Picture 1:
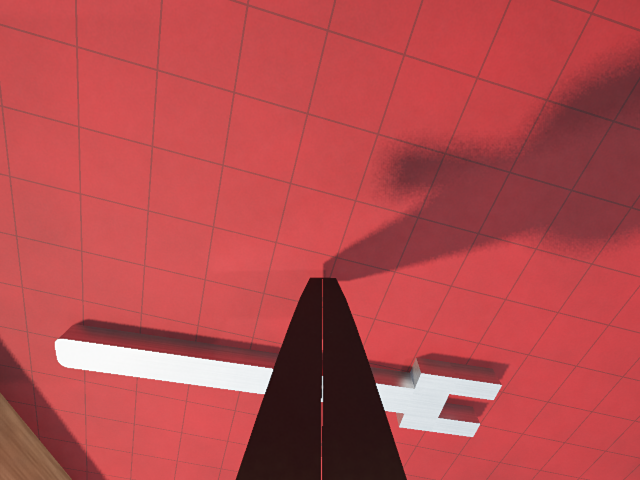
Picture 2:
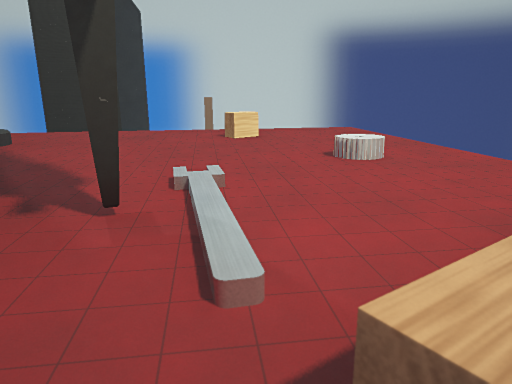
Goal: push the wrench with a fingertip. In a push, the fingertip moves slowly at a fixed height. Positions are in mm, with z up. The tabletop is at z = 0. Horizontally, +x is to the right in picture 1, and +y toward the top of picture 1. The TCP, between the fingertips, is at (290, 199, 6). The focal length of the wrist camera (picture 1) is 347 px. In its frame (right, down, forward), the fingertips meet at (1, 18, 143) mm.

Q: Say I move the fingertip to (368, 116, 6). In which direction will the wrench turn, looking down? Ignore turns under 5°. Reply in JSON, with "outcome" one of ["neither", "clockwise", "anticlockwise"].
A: {"outcome": "clockwise"}

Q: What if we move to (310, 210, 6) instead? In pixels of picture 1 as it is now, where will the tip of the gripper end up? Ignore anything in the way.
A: (372, 262)

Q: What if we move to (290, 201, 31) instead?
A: (322, 320)

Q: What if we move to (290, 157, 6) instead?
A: (322, 362)
